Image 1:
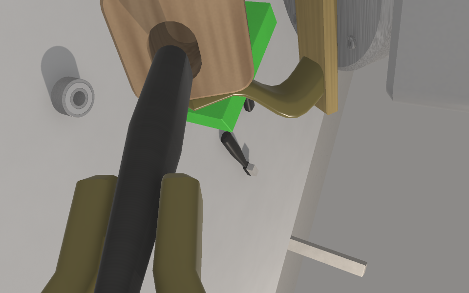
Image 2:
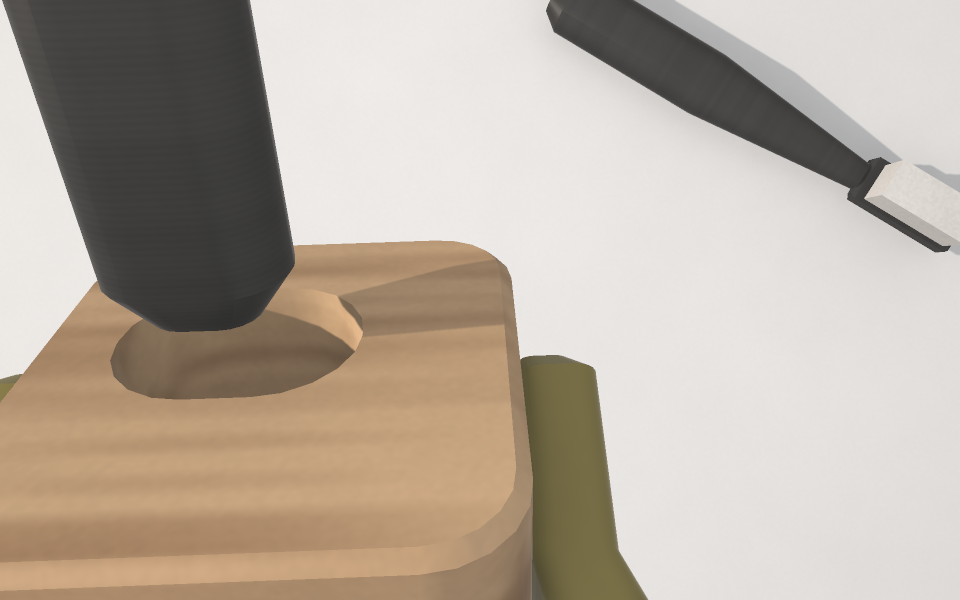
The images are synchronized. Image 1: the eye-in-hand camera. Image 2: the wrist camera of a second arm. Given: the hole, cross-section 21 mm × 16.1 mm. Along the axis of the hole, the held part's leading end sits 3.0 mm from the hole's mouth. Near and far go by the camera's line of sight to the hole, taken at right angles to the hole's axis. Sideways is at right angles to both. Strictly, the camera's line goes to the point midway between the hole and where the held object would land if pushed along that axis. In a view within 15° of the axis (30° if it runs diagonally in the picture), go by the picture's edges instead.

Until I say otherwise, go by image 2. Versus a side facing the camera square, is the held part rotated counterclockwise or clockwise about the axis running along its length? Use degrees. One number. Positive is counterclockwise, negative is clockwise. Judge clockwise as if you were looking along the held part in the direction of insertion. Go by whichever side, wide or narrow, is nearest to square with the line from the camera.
-22
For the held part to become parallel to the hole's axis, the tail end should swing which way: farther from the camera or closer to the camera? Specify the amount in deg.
0°
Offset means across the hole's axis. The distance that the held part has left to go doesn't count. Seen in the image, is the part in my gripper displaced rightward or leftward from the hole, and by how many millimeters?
Leftward, 1.8 mm
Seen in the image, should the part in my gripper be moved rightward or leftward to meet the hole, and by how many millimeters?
Rightward, 1.8 mm
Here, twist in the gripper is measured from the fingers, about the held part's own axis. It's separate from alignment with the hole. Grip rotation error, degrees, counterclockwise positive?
+9°
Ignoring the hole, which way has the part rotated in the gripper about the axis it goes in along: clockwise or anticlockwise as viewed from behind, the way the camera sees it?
anticlockwise
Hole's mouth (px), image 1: (174, 53)
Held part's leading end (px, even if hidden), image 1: (175, 63)
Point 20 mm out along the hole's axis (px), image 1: (166, 83)
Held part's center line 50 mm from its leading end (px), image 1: (149, 165)
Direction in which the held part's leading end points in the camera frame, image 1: [-0.02, -0.61, 0.79]
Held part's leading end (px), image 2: (210, 310)
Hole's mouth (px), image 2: (240, 338)
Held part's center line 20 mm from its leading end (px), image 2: (148, 69)
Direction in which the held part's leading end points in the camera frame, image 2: [0.02, 0.84, 0.53]
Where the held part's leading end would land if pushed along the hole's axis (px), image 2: (217, 339)
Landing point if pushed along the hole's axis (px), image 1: (176, 59)
